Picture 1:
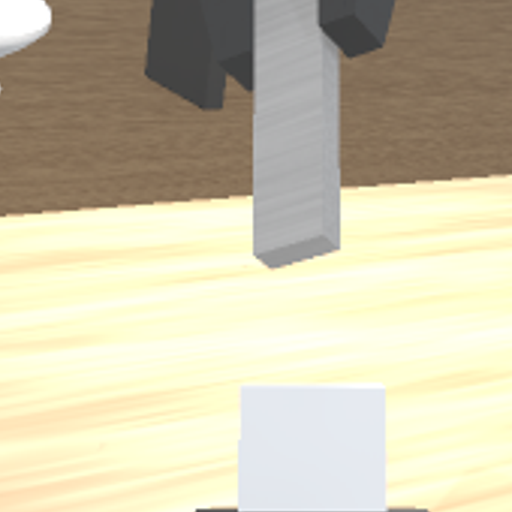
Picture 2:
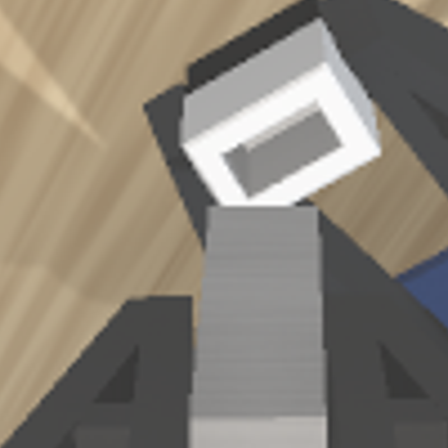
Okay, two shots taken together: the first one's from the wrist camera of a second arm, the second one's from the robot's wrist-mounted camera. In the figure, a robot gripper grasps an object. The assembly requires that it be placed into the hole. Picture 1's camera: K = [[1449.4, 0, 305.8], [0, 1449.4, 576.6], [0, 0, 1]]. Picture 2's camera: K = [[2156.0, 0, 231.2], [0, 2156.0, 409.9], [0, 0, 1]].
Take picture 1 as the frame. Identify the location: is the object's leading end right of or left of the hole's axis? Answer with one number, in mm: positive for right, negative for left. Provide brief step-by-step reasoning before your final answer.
Tip at (296, 252), hole at (312, 400)
Gap along the axis ≈ 17.3 mm
Pushed straight in, it lands at (296, 402)
Its miss has a component of 15.9 px left
Scale that way ≈ 9.45 px/mm
Offset = 15.9 / 9.45 = 1.7 mm
Answer: -1.7
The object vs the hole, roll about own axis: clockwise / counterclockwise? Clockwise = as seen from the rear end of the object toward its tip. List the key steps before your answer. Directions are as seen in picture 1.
Across its tip, its midline runs from (262, 262) to (331, 242)
Matched to the hole, that would run from (255, 253) to (337, 252)
So it's rolled about 30° clockwise
Answer: Clockwise
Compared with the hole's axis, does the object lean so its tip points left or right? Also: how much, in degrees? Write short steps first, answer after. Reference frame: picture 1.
Tip at (296, 252)
30 mm back along its center line: (295, 18)
If it were straight, that would be at (296, 12)
The difference has a component of 1.1 px left
At about 8.74 px/mm, that's 1.1 / 8.74 = 0.1 mm
Its rear end leans asin(0.1 / 30) = 0° that way
Answer: 0°
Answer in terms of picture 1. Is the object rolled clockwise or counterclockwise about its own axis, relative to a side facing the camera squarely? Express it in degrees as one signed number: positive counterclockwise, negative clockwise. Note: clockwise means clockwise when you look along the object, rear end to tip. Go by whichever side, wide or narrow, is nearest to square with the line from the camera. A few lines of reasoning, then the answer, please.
Across its tip, its midline runs from (262, 262) to (331, 242)
Square to the camera, that would run from (255, 252) to (337, 252)
So it's rolled about 31° clockwise
Answer: -31
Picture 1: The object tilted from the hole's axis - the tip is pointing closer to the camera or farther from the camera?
Closer
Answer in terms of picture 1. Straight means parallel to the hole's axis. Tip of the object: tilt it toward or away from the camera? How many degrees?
Away, 2°
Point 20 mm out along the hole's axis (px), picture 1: (311, 227)
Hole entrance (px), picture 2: (281, 151)
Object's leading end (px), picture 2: (264, 227)
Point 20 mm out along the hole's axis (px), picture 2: (286, 236)
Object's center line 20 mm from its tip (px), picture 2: (261, 322)
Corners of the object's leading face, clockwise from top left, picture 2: (209, 205), (318, 204), (318, 249), (210, 250)
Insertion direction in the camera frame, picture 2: [0.00, -0.45, 0.89]
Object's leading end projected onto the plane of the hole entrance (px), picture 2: (261, 154)
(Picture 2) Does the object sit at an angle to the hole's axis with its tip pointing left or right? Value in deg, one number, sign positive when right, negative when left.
1
